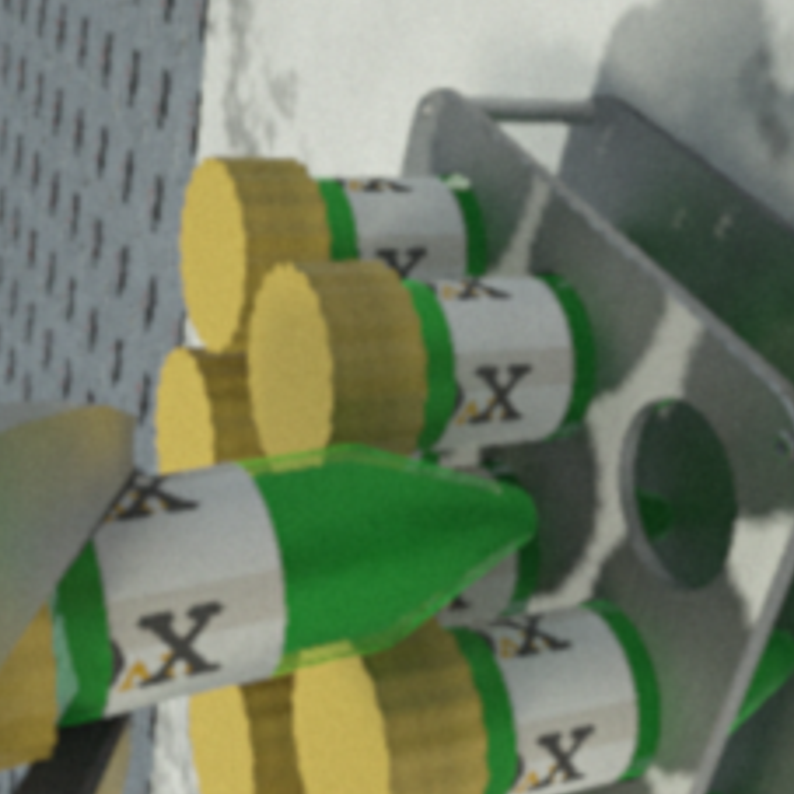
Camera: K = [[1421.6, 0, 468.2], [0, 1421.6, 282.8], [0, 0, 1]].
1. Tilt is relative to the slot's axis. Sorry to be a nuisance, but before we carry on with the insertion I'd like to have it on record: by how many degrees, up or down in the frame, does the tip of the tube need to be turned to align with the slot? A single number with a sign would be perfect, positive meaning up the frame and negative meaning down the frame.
-3°
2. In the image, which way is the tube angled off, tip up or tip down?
Tip up
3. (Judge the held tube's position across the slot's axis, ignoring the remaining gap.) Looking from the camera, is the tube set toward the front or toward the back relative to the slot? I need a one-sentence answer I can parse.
It is set toward the back.
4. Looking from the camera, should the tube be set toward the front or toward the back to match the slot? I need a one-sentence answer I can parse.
It should be set toward the front.
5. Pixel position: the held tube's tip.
(523,513)
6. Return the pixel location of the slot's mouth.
(673,493)
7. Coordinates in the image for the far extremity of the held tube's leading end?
(512,515)
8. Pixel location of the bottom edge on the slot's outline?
(688,592)
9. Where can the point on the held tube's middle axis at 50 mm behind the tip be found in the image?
(158,586)
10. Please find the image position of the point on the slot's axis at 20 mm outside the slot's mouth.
(553,509)
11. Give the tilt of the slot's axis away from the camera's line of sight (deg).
53 degrees
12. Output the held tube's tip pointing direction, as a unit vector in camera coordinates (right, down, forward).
[0.88, -0.09, 0.47]
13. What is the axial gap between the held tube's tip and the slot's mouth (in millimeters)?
23 mm
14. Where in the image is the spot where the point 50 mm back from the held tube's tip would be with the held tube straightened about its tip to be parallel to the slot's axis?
(158,561)
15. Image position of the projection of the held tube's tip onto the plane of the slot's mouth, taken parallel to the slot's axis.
(660,495)
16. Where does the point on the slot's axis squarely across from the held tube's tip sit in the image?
(536,511)
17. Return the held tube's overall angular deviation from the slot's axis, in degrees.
4 degrees
